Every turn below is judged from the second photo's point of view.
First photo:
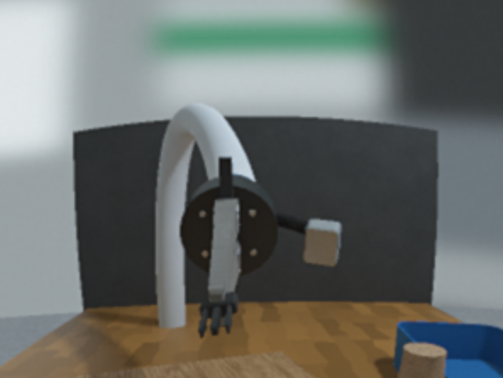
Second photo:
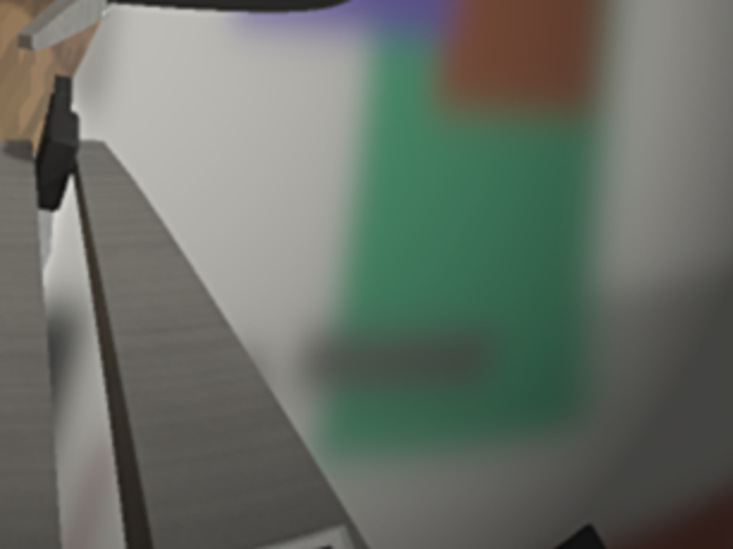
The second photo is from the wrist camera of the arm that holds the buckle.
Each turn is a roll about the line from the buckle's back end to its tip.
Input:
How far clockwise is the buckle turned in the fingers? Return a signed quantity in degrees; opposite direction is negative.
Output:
10.1

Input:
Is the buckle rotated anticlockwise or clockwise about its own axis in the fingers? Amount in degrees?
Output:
10.1 deg clockwise
